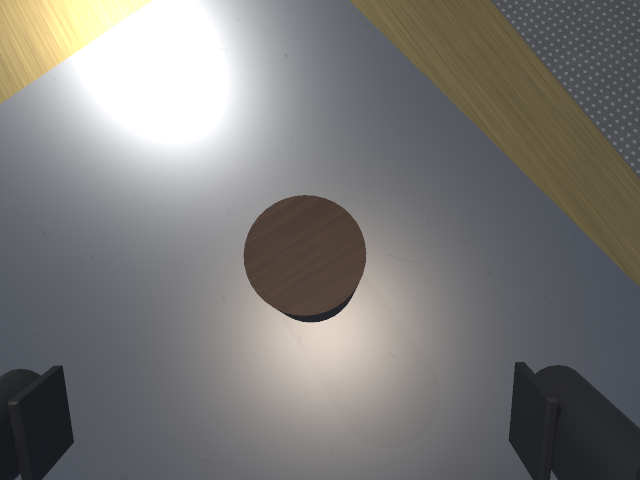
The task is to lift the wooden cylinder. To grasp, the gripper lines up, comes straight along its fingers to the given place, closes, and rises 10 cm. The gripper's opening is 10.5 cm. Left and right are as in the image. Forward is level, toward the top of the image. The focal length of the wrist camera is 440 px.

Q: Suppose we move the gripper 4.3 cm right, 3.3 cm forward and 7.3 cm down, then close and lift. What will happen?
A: A finger hits the wooden cylinder on the way in.

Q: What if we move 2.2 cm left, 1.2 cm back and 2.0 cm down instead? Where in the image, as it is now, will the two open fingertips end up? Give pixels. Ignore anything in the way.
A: [29, 440] and [406, 438]

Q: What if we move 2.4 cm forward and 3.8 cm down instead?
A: [143, 313] and [458, 311]

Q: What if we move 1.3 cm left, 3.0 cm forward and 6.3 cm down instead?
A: [139, 300] and [405, 297]
